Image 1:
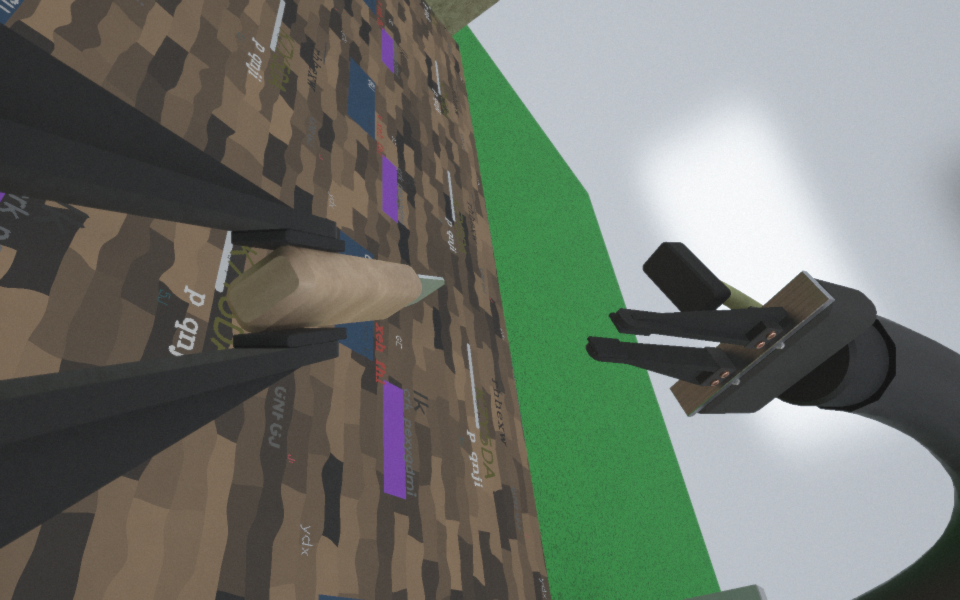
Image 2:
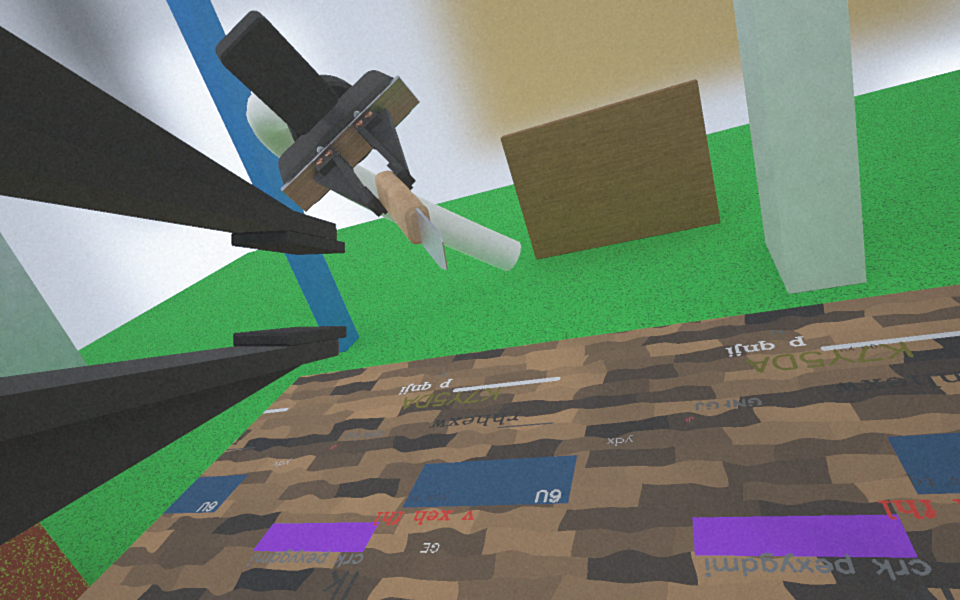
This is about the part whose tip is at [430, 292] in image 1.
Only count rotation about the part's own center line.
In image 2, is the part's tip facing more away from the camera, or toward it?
toward
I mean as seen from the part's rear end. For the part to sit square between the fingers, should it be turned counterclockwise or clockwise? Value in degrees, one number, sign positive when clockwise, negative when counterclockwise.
31
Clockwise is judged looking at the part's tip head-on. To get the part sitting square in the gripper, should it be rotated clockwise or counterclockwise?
counterclockwise
